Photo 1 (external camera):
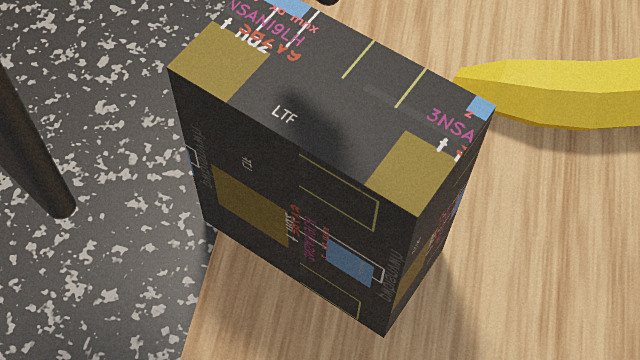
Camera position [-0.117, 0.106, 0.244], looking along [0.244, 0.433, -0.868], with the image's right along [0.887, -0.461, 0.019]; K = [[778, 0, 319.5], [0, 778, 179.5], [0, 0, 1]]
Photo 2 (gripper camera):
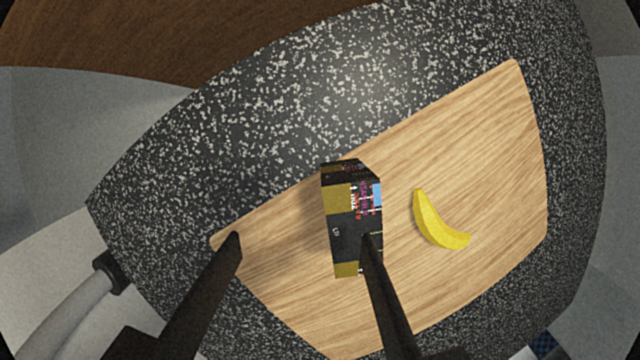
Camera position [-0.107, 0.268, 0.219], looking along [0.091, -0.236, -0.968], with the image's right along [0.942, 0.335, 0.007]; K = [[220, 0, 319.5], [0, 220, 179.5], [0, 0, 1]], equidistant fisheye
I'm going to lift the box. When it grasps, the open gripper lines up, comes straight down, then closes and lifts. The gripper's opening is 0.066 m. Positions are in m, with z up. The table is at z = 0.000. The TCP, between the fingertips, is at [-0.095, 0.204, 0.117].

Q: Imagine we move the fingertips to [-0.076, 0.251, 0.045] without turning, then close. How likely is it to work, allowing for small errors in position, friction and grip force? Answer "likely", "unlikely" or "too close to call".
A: unlikely

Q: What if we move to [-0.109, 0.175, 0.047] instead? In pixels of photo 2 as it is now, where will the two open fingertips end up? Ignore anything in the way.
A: [244, 225] and [317, 226]

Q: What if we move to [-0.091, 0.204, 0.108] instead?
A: [251, 240] and [363, 241]

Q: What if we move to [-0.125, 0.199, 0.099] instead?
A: [206, 220] and [305, 224]

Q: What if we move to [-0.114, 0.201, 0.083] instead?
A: [231, 214] and [324, 216]

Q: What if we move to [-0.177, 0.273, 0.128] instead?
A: [136, 84] and [245, 61]

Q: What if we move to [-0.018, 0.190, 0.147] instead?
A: [365, 334] and [467, 314]

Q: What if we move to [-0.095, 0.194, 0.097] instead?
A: [248, 240] and [349, 242]

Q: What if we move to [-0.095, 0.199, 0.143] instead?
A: [224, 279] and [365, 284]
